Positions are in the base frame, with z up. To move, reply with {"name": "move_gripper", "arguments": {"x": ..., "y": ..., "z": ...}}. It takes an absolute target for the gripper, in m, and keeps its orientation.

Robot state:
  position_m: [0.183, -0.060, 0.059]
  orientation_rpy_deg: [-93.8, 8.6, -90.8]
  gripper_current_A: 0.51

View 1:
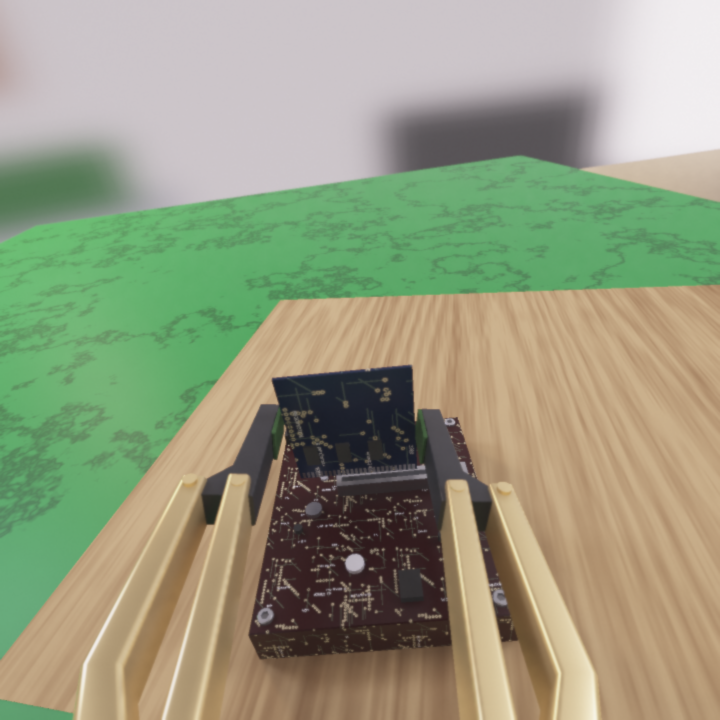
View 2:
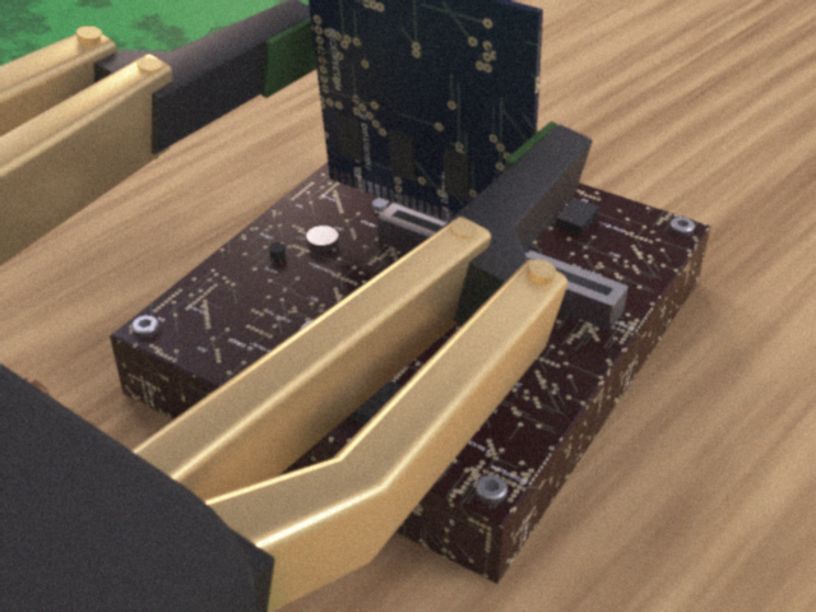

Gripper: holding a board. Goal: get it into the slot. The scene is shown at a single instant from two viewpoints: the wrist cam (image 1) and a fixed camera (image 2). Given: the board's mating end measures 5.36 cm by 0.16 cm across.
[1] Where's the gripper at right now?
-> [0.183, -0.060, 0.059]
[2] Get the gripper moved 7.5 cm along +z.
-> {"name": "move_gripper", "arguments": {"x": 0.183, "y": -0.060, "z": 0.134}}
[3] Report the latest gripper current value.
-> 0.51 A
